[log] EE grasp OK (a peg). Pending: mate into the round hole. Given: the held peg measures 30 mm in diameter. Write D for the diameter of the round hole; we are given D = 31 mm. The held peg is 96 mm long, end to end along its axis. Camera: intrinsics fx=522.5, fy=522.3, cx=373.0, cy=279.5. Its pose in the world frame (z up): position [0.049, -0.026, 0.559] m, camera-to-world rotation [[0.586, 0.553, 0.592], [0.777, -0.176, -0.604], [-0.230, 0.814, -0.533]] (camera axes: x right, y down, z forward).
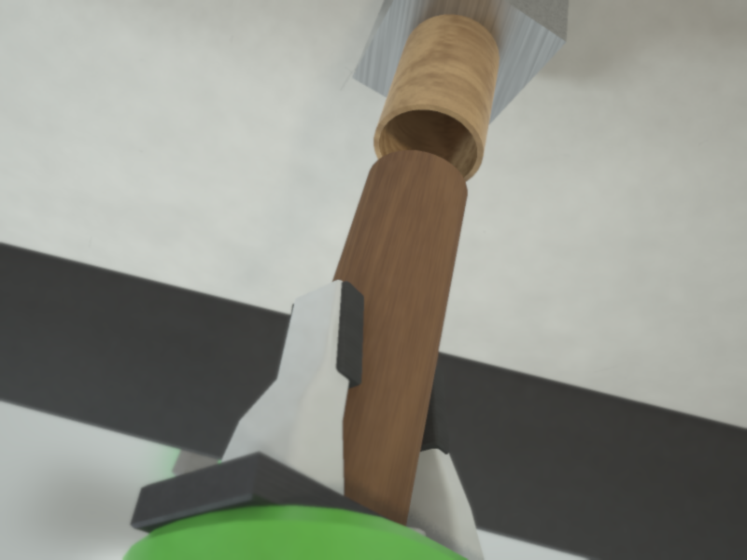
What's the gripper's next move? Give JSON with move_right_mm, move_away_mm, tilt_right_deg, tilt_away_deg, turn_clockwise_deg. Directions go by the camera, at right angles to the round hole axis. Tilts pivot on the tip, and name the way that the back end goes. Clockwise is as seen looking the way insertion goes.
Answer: {"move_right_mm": 0.2, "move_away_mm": 0.0, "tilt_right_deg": 0, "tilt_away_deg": 0, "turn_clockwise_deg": 0}
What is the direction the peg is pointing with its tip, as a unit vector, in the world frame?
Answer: [0.00, 0.00, -1.00]
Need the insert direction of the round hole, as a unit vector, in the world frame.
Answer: [0.00, 0.00, -1.00]
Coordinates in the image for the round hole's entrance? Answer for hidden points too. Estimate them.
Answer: (427, 150)
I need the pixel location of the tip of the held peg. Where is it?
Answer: (417, 185)
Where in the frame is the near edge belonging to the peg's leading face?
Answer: (426, 152)
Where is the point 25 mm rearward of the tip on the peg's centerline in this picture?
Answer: (400, 250)
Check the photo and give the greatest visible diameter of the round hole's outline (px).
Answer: 99
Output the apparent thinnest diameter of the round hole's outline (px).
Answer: 75
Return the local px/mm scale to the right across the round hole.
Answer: 3.2
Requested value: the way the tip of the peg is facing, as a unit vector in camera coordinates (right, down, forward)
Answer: [0.23, -0.81, 0.53]
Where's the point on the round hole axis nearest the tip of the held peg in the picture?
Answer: (418, 185)
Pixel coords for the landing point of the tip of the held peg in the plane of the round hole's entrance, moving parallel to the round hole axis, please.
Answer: (426, 150)
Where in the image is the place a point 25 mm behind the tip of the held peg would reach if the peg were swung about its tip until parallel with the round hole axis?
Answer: (400, 250)
